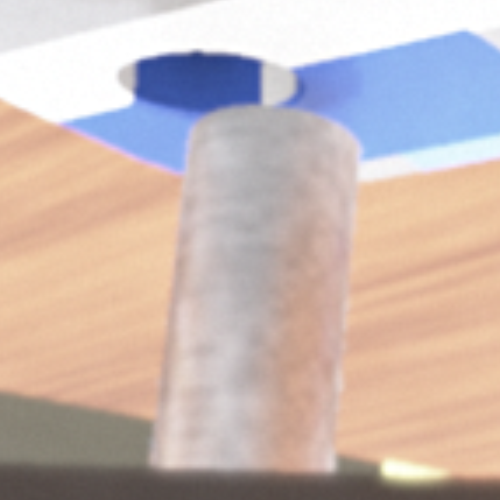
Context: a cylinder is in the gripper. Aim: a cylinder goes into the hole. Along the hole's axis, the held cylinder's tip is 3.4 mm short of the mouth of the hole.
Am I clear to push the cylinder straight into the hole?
No. Tilt the cylinder's tail end 4° right and 7° to the far side, pivoting on its tip. Shift the cylinder 4.3 mm left and 0.6 mm to the near side. Then slide it straight in.
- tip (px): x=274, y=145
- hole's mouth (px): x=207, y=86
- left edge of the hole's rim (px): x=115, y=83
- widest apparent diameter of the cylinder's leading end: 173 px
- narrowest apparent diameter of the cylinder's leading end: 76 px
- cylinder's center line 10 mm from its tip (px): x=259, y=295
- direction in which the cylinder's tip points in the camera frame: [0.09, -0.94, 0.32]
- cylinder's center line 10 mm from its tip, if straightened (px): x=270, y=302
